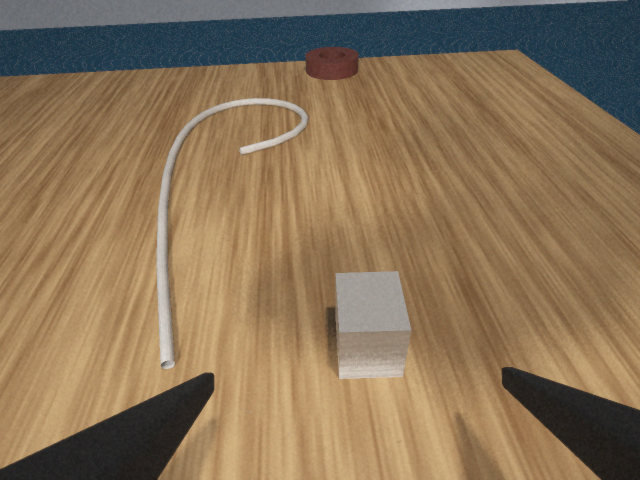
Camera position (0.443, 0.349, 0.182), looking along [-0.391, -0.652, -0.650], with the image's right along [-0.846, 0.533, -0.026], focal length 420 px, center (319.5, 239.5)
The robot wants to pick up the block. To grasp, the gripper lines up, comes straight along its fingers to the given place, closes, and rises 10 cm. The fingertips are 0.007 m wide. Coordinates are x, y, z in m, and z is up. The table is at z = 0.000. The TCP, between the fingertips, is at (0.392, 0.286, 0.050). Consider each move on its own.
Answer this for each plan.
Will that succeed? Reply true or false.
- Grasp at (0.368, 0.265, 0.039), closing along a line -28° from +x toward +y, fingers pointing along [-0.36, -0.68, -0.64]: false
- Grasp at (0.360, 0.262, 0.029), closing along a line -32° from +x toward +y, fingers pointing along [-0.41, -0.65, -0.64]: true
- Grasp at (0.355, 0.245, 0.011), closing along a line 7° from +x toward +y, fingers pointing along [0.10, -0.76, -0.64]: true
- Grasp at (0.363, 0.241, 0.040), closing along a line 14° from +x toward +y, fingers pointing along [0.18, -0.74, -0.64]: false
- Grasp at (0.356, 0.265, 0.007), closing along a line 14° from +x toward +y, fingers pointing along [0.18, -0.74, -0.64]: false
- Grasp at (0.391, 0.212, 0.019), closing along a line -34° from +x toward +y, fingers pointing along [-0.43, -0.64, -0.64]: false
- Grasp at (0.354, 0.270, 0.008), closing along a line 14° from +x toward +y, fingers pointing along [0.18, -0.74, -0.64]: false
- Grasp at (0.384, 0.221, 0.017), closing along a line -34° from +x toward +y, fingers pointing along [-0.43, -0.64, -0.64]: false
